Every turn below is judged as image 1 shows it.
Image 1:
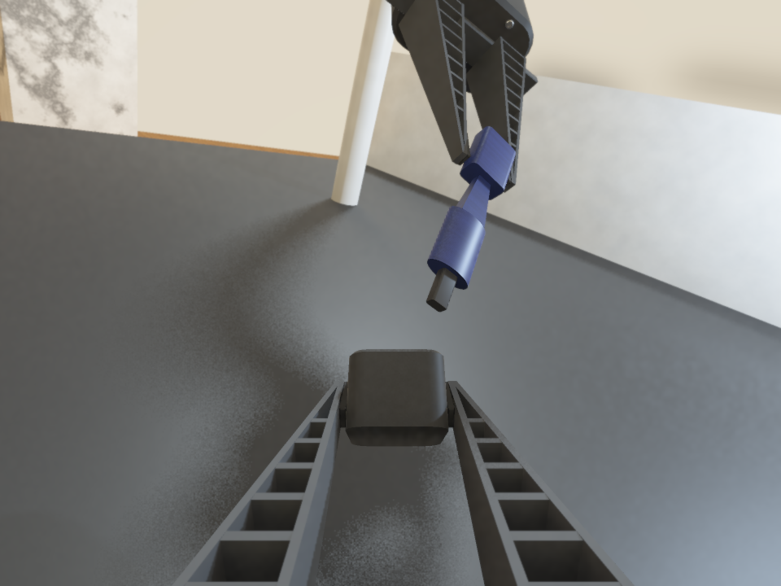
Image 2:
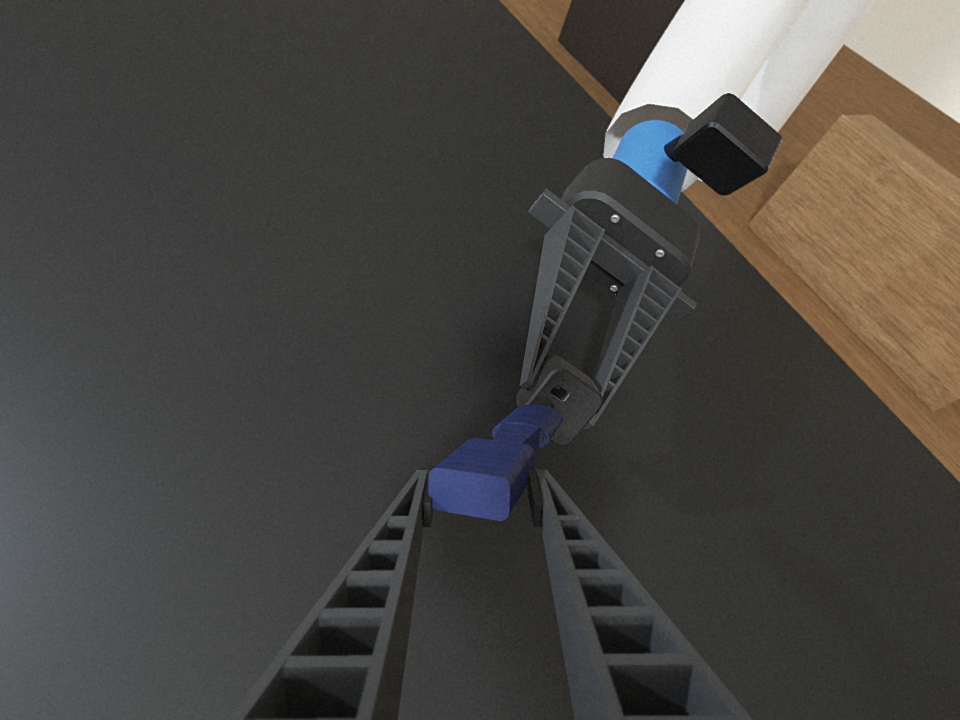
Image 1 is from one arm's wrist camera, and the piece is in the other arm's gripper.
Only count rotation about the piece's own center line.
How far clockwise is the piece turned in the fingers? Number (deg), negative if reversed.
-2
